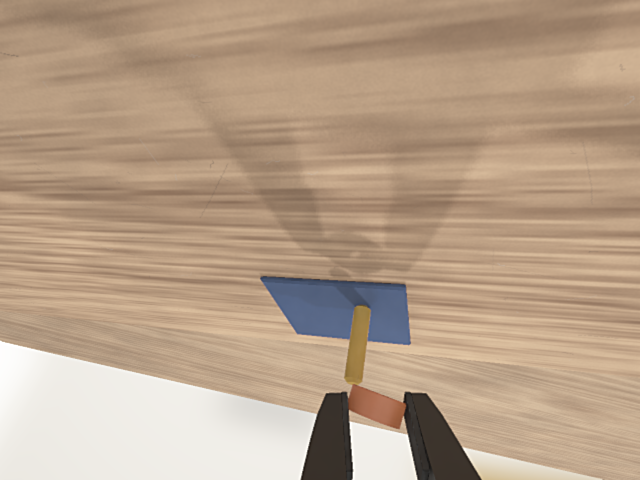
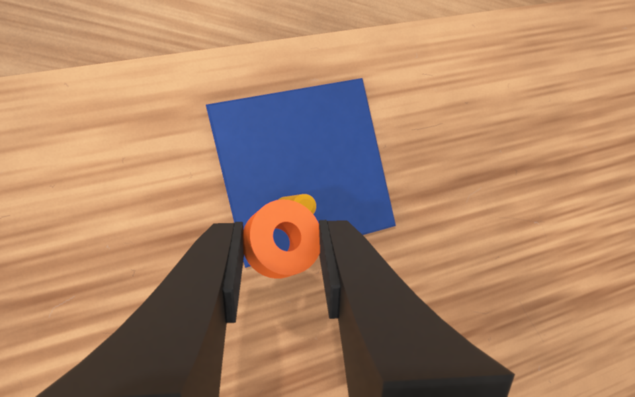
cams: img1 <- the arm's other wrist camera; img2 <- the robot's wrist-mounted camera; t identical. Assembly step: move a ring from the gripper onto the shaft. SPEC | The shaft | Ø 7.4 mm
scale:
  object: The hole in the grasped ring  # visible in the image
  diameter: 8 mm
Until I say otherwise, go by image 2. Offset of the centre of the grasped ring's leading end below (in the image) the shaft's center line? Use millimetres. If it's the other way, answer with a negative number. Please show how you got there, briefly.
Leading end at x=276, y=242, shaft at x=305, y=206
Gap along the axis ≈ 4.3 mm
Pushed straight on, it lands at x=273, y=241
Its miss has a component of 34.8 px toward the bottom of the picture
Scale that way ≈ 3.39 px/mm
Offset = 34.8 / 3.39 = 10.3 mm
Answer: 10.3

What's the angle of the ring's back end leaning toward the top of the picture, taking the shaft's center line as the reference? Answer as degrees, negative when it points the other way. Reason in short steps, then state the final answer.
Leading end at x=276, y=242
10 mm back along its center line: x=289, y=235
If it were straight, that would be at x=283, y=245
The difference has a component of 9.8 px toward the top of the picture
At about 3.85 px/mm, that's 9.8 / 3.85 = 2.5 mm
Its back end leans asin(2.5 / 10) = 14° that way, so its leading end points toward the bottom of the picture
Answer: 14

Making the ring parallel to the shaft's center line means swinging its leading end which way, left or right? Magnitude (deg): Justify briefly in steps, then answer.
Leading end at x=276, y=242
10 mm back along its center line: x=289, y=235
If it were straight, that would be at x=283, y=245
The difference has a component of 6.2 px right
At about 3.78 px/mm, that's 6.2 / 3.78 = 1.6 mm
Its back end leans asin(1.6 / 10) = 9° that way, so its leading end points left
Answer: 9° right

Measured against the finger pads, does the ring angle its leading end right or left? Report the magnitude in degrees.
20° left
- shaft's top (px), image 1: x=352, y=383
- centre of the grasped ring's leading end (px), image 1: x=379, y=393
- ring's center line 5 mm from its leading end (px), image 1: x=375, y=407
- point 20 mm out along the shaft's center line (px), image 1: x=345, y=439
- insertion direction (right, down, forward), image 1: [0.18, -0.82, 0.55]
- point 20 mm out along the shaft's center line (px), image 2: x=324, y=205
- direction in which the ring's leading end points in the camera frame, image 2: [-0.41, 0.27, 0.87]
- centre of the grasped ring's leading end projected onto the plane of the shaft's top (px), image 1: x=380, y=381
